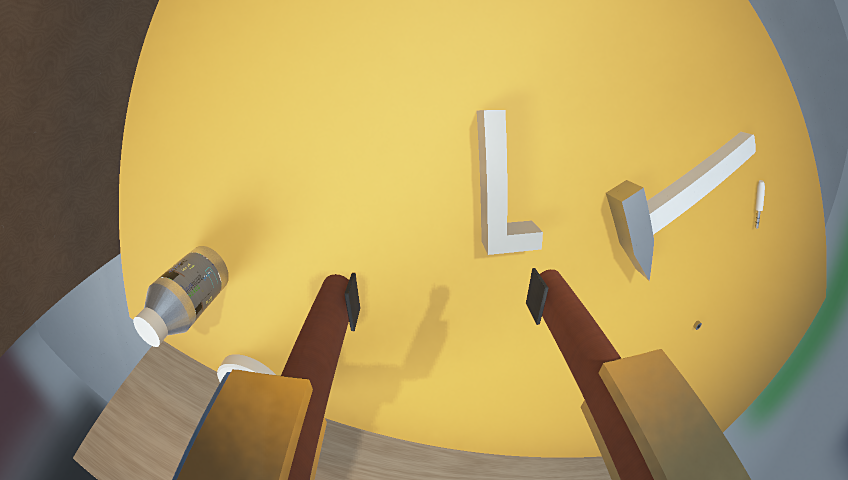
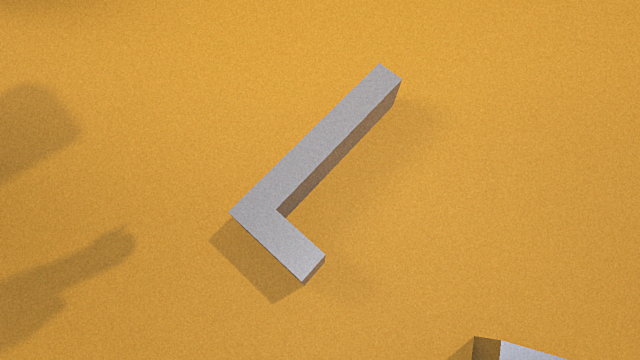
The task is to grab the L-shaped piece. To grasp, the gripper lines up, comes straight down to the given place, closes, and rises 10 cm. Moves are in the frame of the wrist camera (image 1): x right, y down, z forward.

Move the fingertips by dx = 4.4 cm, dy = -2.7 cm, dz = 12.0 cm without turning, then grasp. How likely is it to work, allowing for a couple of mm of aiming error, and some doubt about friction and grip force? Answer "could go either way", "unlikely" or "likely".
unlikely

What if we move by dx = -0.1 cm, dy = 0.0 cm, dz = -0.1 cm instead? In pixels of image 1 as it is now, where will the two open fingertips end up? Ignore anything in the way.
[355, 291] and [527, 286]

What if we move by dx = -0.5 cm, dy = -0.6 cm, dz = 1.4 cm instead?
[354, 271] and [507, 268]

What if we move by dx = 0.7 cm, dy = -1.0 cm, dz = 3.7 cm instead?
[387, 258] and [518, 256]

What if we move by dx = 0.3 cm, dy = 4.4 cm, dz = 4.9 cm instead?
[384, 352] and [501, 348]

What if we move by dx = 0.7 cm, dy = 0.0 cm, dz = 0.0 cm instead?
[376, 290] and [544, 285]

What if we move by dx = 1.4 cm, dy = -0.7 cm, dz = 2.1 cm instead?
[399, 267] and [542, 263]

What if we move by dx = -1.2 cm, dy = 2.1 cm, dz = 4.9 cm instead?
[357, 313] and [477, 311]

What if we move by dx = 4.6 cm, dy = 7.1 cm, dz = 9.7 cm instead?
[452, 363] and [537, 355]
